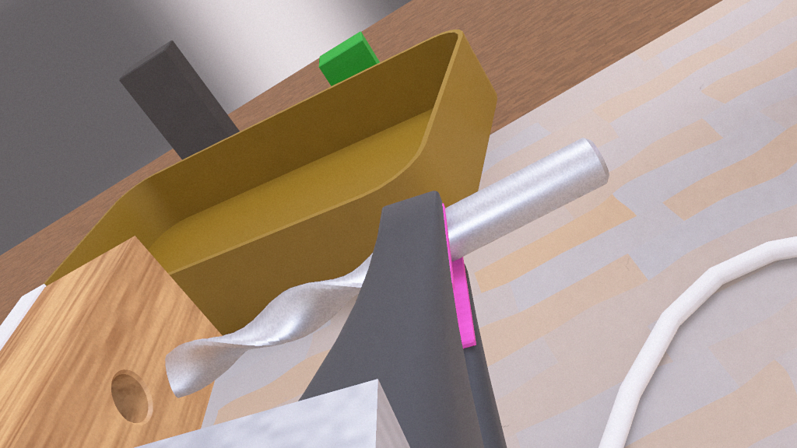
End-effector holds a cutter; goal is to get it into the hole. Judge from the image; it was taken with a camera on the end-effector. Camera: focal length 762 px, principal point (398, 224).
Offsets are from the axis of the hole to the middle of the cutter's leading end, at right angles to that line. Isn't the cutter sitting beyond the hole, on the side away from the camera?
Yes
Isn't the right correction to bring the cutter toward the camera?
Yes
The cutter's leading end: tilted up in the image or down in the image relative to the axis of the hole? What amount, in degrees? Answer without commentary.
Down, 0.1°
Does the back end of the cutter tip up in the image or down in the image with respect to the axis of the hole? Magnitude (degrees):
Up, 0.1°
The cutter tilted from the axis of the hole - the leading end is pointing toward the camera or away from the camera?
Toward
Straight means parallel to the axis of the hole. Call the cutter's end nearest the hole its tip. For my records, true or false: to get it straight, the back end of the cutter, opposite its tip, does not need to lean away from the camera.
True
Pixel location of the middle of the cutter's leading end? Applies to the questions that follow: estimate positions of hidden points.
(172, 376)
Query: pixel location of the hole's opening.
(132, 397)
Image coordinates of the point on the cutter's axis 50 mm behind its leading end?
(399, 260)
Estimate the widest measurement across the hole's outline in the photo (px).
52 px
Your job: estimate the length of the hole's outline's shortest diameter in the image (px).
33 px
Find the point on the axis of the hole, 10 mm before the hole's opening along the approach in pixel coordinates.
(173, 376)
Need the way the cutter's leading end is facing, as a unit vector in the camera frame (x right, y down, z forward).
[-0.88, 0.46, 0.09]
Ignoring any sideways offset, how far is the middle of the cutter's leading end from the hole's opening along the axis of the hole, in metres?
0.0087 m
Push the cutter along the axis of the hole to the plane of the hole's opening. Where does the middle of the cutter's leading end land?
(138, 393)
